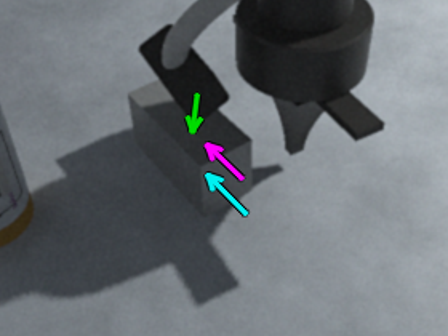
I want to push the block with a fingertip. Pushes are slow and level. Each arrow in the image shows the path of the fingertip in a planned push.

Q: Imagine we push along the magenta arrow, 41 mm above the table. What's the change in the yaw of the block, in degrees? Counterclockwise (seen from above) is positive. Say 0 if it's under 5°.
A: 0
